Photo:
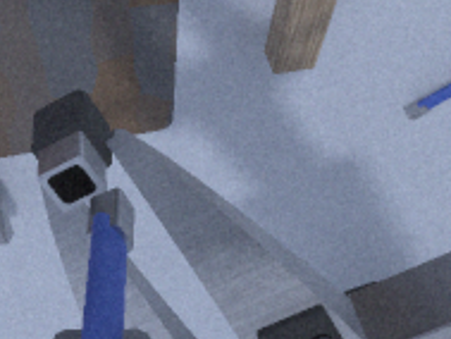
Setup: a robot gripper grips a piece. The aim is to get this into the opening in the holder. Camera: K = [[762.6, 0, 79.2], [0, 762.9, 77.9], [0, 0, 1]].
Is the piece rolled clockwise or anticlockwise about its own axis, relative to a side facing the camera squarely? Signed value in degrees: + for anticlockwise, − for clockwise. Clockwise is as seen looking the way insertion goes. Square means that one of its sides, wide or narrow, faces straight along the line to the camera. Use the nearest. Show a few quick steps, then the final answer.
Across its leading end, its midline runs from [96, 210] to [128, 198]
Square to the camera, that would run from [94, 202] to [130, 205]
So it's rolled about 31° anticlockwise
So: 31

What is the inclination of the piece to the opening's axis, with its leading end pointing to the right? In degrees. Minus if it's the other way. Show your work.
Leading end at [112, 204]
30 mm back along its center line: [103, 325]
If it were straight, that would be at [121, 324]
The difference has a component of 18.1 px to the left
At about 6.21 px/mm, that's 18.1 / 6.21 = 2.9 mm
Its rear end leans asin(2.9 / 30) = 6° that way, so its leading end points to the right
So: 6

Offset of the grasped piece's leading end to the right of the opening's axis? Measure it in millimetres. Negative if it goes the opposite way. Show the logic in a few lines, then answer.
Leading end at [112, 204], opening at [72, 184]
Gap along the axis ≈ 5.9 mm
Pushed straight in, it lands at [110, 185]
Its miss has a component of 38.5 px to the right
Scale that way ≈ 4.97 px/mm
Offset = 38.5 / 4.97 = 7.7 mm
So: 7.7

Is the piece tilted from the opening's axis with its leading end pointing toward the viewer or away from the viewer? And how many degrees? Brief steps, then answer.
If it were straight, the piece would be seen about 40° from end-on
It's seen about 40° from end-on
Its rear end leans 40 - 40 = 0°
So: 0 degrees

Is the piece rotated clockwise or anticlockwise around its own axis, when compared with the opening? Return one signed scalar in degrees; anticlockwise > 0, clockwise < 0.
-2

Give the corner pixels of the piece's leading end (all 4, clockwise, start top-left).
[87, 197], [120, 185], [136, 211], [104, 222]

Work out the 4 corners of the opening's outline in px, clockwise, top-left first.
[44, 179], [79, 162], [99, 189], [65, 206]

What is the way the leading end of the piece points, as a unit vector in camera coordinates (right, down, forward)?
[0.08, -0.51, 0.85]
